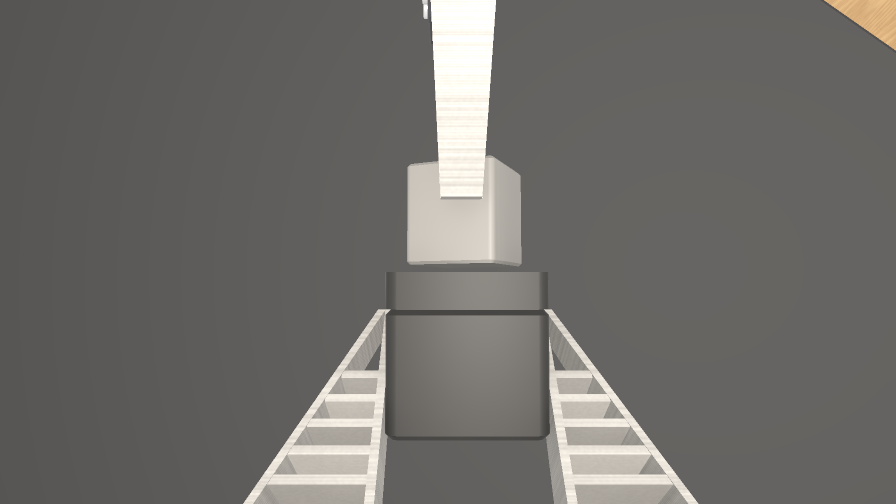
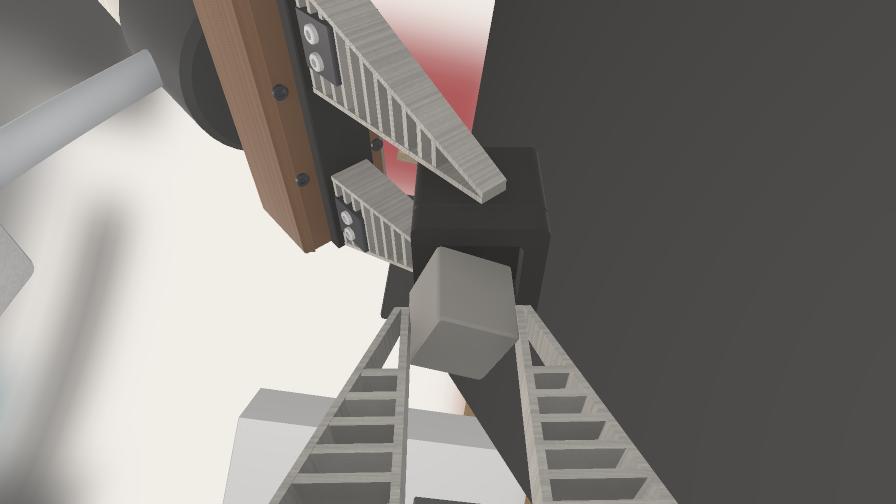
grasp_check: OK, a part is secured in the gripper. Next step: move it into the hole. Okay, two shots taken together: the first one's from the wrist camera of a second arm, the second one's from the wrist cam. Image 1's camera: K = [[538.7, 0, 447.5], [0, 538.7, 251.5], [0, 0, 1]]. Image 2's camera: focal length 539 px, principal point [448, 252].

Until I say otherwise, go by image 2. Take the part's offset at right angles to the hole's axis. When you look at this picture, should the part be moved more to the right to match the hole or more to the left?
right
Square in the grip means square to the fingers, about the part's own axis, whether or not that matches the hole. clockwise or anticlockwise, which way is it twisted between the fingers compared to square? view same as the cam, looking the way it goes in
clockwise
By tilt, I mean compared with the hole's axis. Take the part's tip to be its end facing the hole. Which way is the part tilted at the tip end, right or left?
Left
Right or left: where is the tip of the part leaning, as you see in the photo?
left
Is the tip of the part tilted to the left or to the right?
The tip is tilted to the left.
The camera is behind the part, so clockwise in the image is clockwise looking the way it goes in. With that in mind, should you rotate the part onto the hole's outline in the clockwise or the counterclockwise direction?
Rotate it in the counterclockwise direction.
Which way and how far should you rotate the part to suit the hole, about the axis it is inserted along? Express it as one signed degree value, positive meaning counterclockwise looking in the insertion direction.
+24°
